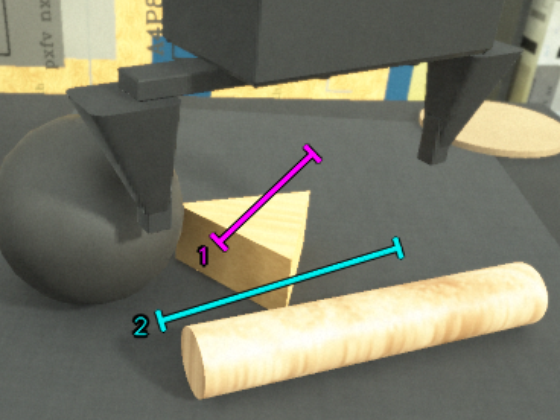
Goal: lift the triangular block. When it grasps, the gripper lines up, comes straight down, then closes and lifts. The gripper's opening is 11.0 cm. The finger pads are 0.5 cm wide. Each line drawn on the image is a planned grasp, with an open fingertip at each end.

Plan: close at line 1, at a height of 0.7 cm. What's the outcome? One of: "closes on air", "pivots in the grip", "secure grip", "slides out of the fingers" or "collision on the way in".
collision on the way in
